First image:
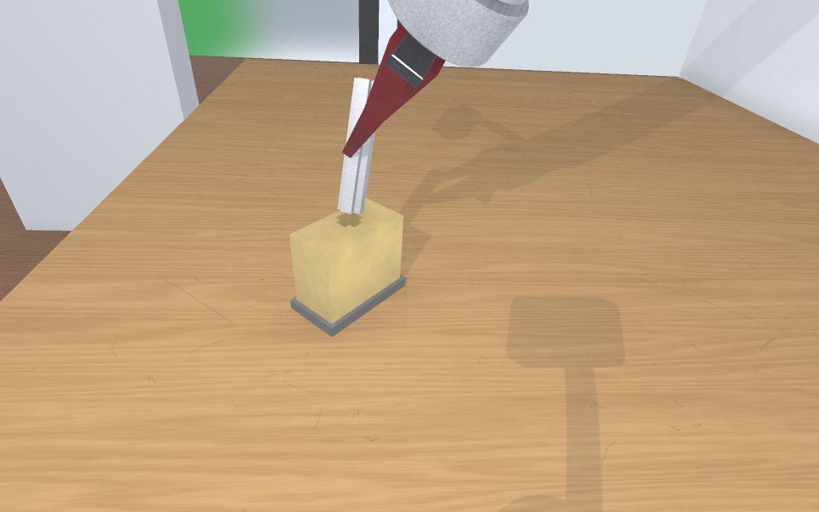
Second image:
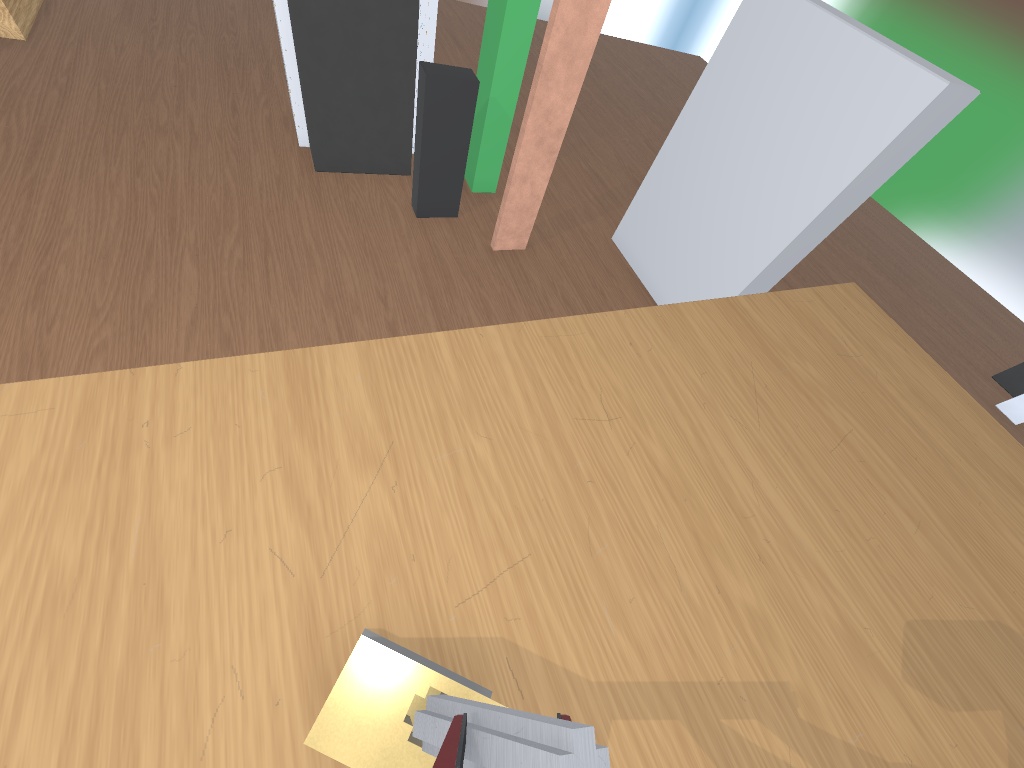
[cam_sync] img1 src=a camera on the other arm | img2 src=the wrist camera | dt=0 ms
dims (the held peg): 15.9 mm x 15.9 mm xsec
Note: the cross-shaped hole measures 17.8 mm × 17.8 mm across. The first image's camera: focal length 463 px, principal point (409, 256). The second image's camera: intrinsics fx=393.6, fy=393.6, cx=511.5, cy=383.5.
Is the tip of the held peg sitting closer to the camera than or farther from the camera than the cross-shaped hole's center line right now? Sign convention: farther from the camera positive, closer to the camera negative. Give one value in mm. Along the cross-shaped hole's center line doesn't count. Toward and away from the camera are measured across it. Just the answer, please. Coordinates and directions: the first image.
+0.7

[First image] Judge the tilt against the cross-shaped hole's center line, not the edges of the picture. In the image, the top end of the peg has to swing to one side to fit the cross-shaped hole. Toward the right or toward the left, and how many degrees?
Toward the left, 9°

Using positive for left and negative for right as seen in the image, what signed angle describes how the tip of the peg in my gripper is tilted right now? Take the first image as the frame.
9°

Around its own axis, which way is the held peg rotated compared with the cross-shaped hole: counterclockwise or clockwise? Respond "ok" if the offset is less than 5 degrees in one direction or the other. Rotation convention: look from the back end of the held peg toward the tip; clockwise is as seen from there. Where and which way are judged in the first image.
Counterclockwise

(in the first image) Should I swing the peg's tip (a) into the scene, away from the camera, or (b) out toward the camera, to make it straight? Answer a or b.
a

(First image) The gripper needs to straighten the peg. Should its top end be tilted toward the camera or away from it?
toward
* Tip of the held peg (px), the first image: (350, 210)
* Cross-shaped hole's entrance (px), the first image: (349, 219)
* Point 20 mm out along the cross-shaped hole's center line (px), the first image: (348, 193)
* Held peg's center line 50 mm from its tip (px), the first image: (361, 134)
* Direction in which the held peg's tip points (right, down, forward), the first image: [-0.17, 0.95, 0.26]
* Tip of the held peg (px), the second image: (433, 721)
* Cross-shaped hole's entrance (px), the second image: (429, 717)
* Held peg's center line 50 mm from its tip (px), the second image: (507, 745)
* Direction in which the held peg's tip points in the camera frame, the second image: [-0.57, 0.44, 0.69]
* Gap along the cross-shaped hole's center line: 6.4 mm
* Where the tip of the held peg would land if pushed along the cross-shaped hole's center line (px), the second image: (431, 718)
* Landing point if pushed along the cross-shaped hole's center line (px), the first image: (350, 219)
